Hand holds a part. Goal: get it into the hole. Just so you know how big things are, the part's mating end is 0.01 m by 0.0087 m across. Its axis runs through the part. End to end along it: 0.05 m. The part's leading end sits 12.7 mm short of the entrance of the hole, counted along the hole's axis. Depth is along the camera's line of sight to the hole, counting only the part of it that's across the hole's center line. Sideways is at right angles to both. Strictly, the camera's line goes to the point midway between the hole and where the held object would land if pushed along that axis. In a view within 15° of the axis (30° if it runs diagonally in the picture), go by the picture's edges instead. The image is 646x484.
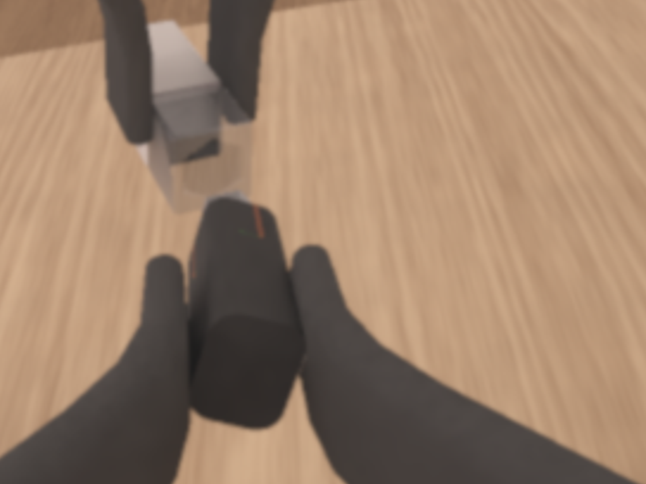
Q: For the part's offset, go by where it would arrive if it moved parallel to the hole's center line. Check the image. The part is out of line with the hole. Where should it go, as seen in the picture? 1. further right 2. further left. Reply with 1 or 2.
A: 1
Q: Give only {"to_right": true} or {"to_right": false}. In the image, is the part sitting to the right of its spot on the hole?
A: {"to_right": false}
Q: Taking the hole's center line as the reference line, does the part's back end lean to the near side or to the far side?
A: near side
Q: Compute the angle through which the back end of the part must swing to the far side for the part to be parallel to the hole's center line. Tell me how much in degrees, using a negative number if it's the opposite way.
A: 25
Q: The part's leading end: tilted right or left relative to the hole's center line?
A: right
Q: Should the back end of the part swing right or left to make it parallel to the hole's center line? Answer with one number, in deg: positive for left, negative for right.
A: -8
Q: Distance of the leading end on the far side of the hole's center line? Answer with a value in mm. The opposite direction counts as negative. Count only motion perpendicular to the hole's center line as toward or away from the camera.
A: -1.3
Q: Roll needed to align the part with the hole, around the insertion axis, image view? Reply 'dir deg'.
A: ccw 19
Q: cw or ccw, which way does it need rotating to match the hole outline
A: ccw
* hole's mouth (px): (213, 170)
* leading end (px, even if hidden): (229, 216)
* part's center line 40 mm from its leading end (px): (242, 333)
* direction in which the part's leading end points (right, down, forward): [0.05, -0.24, 0.97]
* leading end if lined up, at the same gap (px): (243, 215)
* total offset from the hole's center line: 2.3 mm
